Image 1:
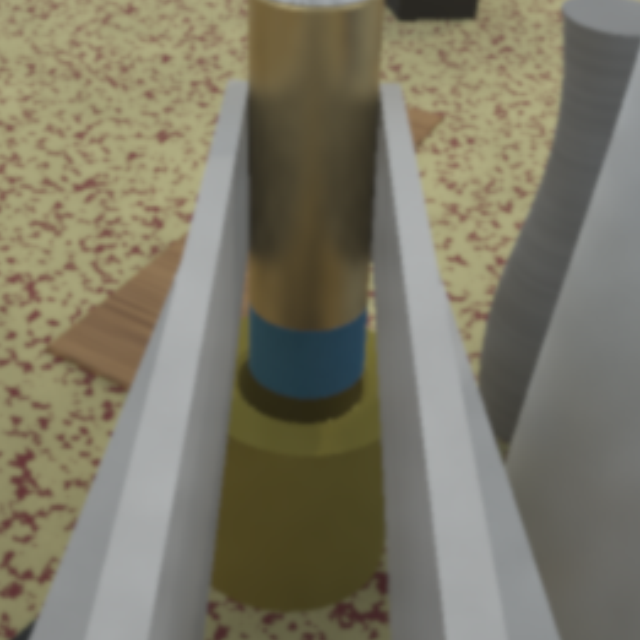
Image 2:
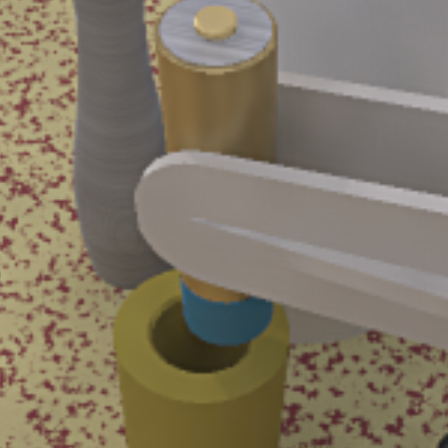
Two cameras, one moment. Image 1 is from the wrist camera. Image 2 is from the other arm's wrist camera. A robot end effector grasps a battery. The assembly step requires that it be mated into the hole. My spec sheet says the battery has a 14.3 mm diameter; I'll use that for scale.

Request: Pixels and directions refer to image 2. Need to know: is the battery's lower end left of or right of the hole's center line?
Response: right
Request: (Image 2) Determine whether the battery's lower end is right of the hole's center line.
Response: yes
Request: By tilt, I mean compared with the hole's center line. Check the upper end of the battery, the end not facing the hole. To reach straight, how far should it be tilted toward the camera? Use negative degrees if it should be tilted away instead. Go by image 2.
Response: -3°
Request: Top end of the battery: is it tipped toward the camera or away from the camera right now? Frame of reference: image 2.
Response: toward
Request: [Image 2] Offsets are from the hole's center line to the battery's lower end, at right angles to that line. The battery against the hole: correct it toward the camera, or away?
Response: away
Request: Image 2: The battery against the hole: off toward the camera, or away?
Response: toward the camera
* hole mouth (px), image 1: (300, 377)
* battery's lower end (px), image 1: (306, 364)
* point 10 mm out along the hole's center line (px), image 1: (306, 319)
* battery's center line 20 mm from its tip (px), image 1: (310, 230)
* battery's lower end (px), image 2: (228, 311)
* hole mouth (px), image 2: (202, 331)
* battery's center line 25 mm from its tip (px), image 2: (223, 193)
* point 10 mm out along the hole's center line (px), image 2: (201, 289)
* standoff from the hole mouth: 6.2 mm
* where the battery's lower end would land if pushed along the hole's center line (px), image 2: (227, 336)
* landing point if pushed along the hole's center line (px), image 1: (302, 400)
